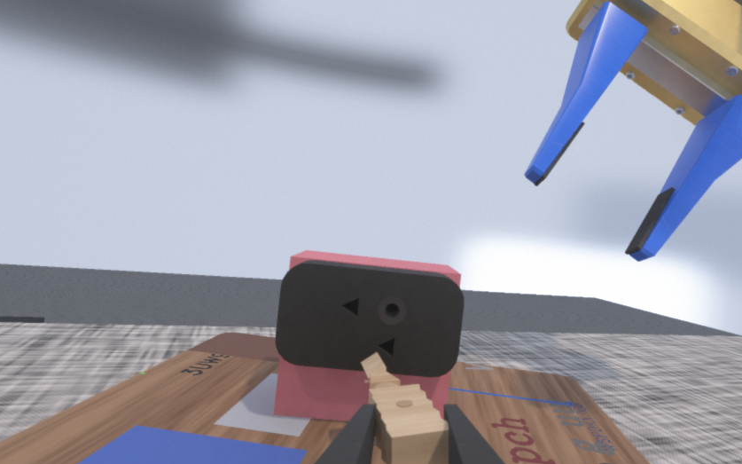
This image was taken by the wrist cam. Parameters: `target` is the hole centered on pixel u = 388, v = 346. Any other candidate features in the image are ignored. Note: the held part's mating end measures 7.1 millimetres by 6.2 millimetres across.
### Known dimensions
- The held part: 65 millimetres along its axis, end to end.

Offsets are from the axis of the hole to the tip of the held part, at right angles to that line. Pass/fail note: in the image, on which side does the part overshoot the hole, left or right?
Left
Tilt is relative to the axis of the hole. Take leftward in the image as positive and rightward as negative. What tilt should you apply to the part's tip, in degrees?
-12°
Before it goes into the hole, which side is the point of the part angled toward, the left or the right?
It's angled toward the left.
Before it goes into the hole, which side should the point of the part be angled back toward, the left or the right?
It should be angled back toward the right.
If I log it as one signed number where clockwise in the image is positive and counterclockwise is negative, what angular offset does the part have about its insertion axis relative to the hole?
-6°
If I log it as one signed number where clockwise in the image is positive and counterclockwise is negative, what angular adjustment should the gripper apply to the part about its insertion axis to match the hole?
6°
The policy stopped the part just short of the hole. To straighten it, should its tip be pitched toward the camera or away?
Its tip should be pitched away from the camera.
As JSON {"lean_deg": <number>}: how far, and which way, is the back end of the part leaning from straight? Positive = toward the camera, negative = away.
{"lean_deg": -2}
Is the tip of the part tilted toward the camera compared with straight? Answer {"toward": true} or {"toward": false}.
{"toward": true}
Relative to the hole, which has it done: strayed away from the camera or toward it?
away
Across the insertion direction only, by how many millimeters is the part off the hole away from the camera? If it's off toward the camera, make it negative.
+2.6 mm
